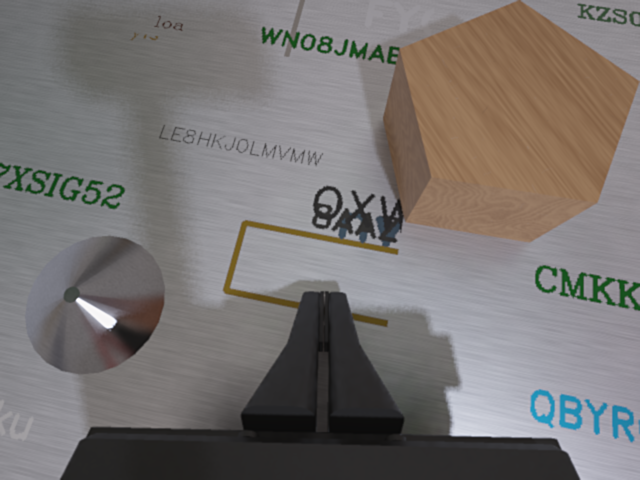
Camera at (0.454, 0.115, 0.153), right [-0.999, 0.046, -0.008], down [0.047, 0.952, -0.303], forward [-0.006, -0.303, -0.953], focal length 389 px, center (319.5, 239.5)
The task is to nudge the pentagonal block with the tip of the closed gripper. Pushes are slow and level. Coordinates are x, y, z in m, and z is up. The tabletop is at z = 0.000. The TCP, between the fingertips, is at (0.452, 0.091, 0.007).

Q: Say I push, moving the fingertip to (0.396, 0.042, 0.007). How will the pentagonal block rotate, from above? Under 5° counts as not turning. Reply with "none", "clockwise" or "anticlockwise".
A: none

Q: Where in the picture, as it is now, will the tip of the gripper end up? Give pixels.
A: (453, 173)

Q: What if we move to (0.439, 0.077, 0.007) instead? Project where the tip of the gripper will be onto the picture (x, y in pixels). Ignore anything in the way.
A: (358, 258)

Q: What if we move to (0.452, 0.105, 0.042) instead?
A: (327, 324)

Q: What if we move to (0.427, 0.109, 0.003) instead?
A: (393, 342)
